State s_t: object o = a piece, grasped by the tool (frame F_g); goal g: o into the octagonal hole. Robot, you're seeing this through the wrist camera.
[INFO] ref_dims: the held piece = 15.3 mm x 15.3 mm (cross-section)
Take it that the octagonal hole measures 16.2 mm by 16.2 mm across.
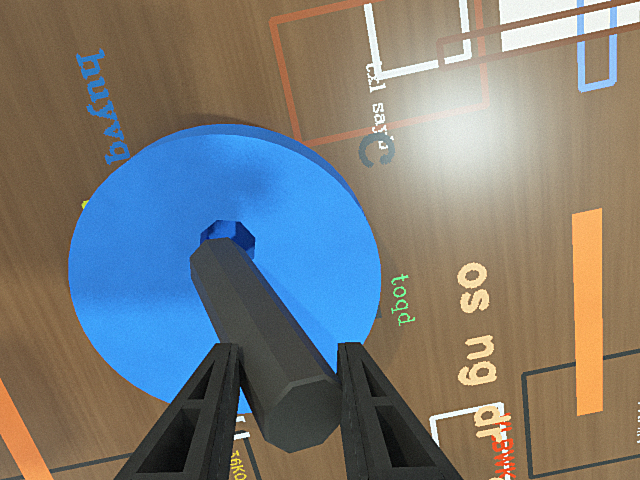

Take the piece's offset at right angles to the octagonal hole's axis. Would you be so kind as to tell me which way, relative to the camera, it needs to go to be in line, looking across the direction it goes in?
Toward the camera

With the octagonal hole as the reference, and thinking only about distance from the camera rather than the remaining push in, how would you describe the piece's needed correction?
Closer to the camera

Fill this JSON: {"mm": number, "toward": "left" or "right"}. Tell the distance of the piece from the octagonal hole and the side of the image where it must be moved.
{"mm": 1.4, "toward": "right"}

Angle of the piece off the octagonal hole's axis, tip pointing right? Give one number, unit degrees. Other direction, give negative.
-20

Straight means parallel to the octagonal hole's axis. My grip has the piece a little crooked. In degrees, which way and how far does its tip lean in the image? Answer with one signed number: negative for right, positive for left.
20°
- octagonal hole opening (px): (227, 246)
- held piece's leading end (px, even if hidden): (217, 262)
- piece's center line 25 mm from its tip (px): (241, 304)
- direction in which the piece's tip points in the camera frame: [-0.40, -0.36, 0.84]
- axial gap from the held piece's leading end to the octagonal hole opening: 10.9 mm
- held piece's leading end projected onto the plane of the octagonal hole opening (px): (221, 248)
